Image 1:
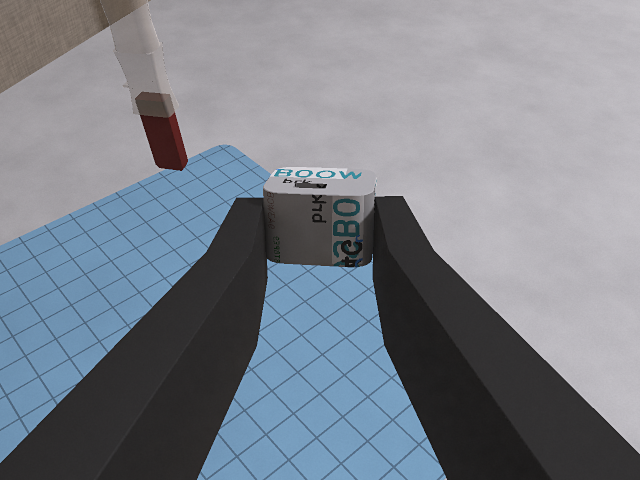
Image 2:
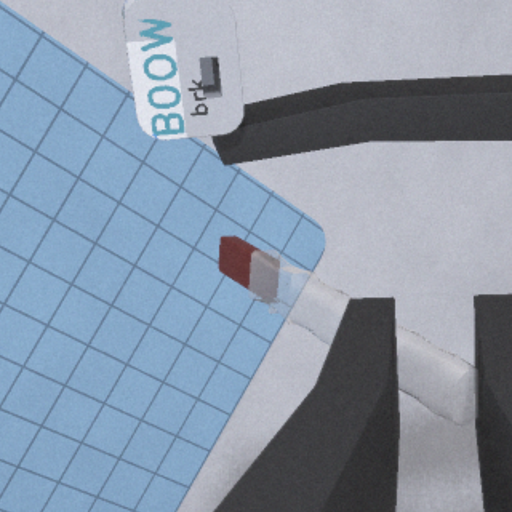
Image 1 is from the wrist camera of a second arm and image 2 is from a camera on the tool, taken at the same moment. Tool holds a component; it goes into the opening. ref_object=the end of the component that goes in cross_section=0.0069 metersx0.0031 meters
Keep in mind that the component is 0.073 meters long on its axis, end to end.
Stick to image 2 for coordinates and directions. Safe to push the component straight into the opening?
No. Swing the component's rear end 20 deg left, pivoting on its leading end. Turn it 10 deg counterclockwise, as seen from its rear end. Move the component 31.2 mm up in the image. Then slide it straight in.

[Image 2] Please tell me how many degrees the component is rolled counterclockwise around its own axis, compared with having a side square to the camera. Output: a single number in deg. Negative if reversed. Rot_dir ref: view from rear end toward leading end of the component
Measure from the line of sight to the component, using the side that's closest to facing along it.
30

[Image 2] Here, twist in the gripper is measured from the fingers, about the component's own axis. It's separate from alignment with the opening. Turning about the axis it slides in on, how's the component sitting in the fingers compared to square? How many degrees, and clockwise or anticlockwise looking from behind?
11 degrees clockwise

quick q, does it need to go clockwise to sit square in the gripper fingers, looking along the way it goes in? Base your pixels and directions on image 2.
no
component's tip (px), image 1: (172, 165)
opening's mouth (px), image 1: (310, 185)
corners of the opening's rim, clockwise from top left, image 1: (295, 182), (327, 183), (325, 188), (292, 187)
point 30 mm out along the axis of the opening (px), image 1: (308, 41)
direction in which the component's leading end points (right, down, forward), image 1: [0.09, 0.73, 0.68]
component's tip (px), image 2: (225, 252)
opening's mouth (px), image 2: (210, 77)
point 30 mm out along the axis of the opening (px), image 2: (229, 107)
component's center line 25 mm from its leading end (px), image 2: (292, 292)
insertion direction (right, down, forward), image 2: [-0.27, -0.40, 0.88]
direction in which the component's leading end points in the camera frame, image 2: [-0.58, -0.35, 0.73]
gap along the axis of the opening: 3.1 mm
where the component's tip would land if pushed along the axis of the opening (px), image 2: (223, 247)
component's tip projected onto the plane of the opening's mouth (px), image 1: (174, 179)
